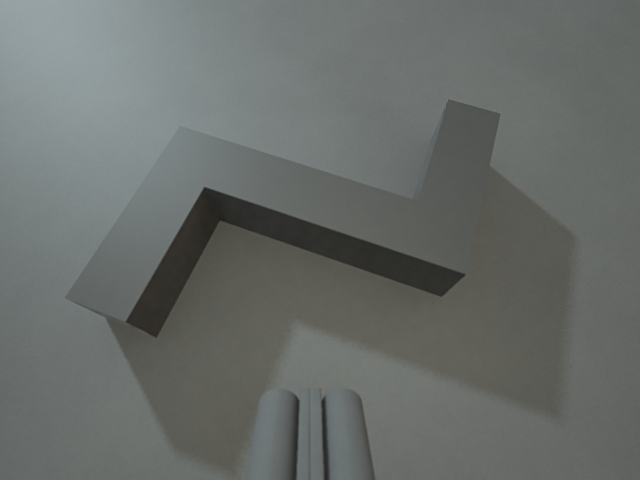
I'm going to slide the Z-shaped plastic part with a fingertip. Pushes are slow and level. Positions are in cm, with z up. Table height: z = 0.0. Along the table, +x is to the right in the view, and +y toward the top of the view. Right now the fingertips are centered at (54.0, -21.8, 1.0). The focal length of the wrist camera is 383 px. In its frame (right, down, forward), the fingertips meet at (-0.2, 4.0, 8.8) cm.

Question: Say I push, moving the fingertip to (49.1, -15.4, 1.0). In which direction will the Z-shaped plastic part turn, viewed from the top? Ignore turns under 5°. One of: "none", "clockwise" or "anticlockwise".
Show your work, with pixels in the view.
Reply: The push goes from (310, 412) to (148, 174).
In the view, it goes mostly up.
The center of mass is at (311, 211).
The push's line passes left of the center of mass.
Pushing up, left of the center of mass, turns it clockwise.
Answer: clockwise
